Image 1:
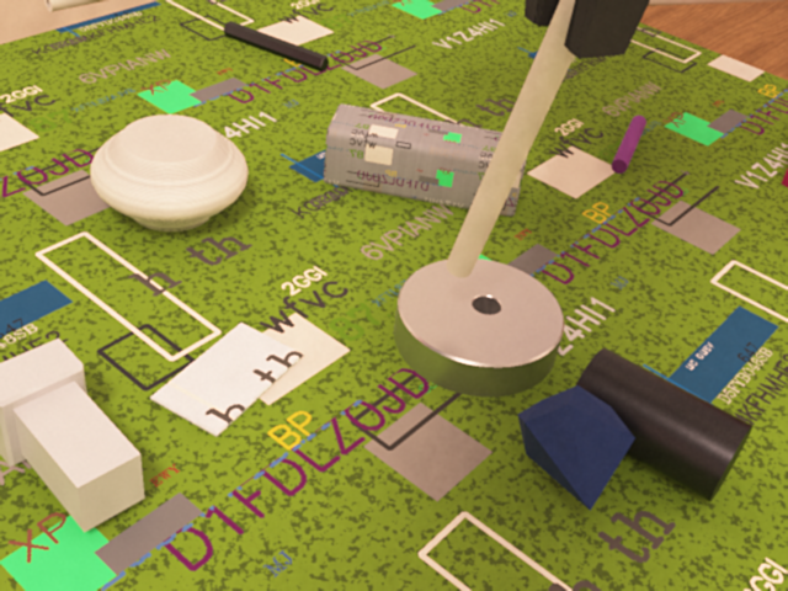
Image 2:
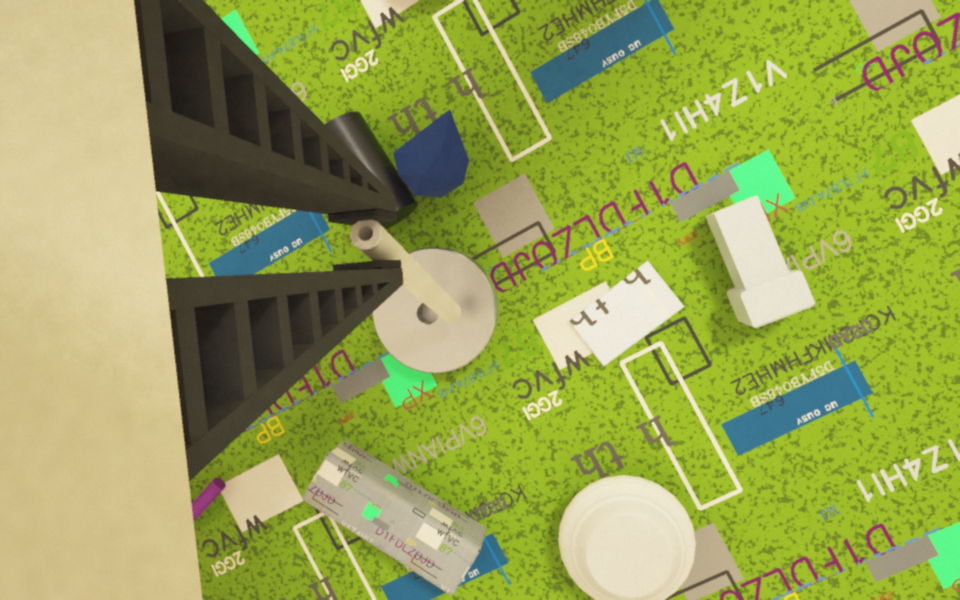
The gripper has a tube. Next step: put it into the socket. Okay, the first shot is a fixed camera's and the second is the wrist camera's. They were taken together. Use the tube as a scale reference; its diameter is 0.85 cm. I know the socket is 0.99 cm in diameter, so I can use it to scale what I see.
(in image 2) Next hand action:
Swing the tube's rear end 16 degrees toward the bottom of the picture, pivoting on its tip. Move the tube 14.4 mm to the left and 2.2 mm toward the bottom of the picture. Then push it straight in.
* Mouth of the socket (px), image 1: (486, 304)
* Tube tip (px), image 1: (459, 267)
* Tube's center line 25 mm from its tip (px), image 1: (482, 215)
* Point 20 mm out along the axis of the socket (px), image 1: (497, 257)
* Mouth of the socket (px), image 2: (427, 313)
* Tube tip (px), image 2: (450, 312)
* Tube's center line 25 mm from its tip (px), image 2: (437, 299)
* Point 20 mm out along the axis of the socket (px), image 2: (416, 316)
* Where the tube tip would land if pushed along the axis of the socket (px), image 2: (459, 308)
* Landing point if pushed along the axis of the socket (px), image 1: (450, 315)

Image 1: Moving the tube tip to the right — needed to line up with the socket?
Yes

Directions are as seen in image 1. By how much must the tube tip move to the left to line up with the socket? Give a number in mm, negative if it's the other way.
-11.2
